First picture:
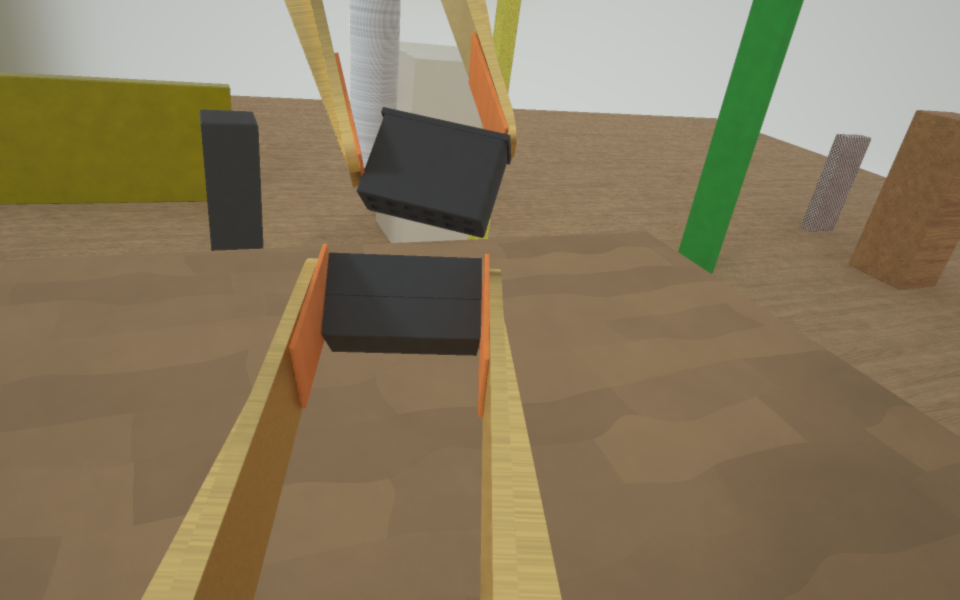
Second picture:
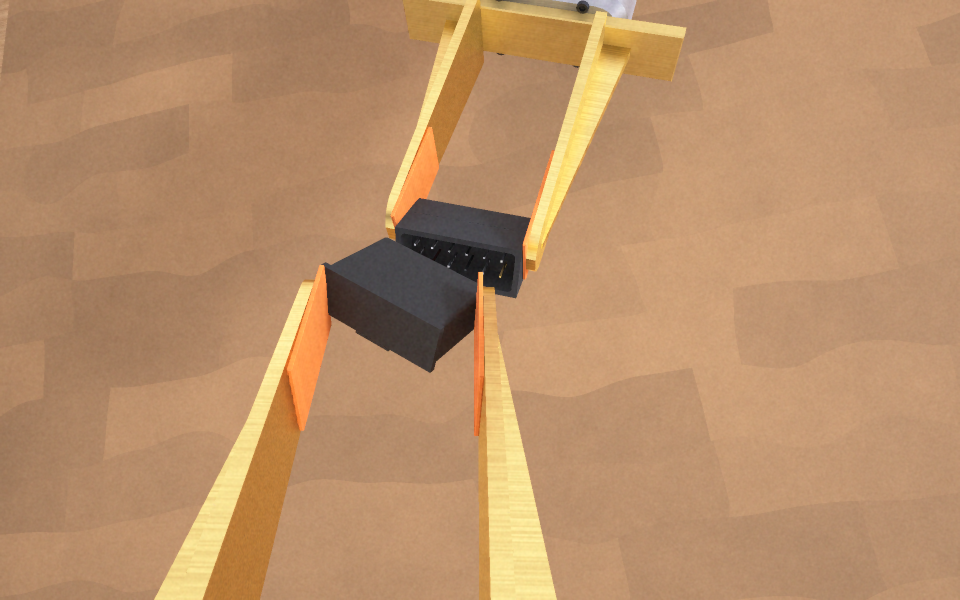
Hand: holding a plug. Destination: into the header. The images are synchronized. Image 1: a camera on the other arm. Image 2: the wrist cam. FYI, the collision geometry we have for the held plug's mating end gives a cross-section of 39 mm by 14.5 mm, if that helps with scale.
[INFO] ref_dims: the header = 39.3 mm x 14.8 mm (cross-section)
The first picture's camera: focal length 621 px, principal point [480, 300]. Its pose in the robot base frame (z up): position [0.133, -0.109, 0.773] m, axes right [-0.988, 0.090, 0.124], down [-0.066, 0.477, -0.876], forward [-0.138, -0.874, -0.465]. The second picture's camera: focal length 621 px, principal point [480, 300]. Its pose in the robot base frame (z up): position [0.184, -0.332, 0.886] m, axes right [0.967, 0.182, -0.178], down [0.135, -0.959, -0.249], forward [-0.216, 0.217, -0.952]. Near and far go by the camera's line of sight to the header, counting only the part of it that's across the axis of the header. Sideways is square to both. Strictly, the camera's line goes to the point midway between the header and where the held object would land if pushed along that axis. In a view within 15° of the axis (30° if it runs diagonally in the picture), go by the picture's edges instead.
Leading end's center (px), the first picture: [421, 215]
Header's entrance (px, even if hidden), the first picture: [407, 267]
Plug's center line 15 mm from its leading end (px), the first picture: [435, 171]
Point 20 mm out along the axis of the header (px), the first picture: [410, 207]
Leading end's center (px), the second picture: [431, 280]
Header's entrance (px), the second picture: [456, 262]
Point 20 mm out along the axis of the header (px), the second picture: [438, 294]
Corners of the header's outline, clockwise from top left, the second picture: [400, 232], [515, 254], [511, 292], [400, 270]
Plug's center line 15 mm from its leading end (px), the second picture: [403, 299]
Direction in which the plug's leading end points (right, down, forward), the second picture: [0.48, -0.39, 0.79]
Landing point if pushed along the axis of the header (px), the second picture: [446, 255]
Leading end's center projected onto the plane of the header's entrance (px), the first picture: [418, 265]

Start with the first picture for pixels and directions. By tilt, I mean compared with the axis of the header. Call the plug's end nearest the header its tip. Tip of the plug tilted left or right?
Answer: Left

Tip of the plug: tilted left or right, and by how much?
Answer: Left by 15°

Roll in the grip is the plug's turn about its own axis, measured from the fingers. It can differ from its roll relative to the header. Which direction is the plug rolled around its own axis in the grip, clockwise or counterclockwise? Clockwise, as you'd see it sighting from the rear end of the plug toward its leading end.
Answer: Clockwise

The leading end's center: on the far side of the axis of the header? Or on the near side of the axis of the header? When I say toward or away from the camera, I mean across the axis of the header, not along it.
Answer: Near side

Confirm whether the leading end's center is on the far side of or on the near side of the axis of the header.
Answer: Near side

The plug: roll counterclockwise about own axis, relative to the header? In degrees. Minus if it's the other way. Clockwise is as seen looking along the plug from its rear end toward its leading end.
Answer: -8

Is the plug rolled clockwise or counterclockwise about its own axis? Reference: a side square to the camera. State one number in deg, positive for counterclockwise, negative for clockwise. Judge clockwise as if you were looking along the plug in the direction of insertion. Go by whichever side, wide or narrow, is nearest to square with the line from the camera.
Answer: -16

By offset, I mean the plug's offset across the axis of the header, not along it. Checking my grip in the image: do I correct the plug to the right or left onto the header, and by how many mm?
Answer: Left, 3.3 mm

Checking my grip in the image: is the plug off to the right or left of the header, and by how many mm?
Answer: Right, 3.3 mm

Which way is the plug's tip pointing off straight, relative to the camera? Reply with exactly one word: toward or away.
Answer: away
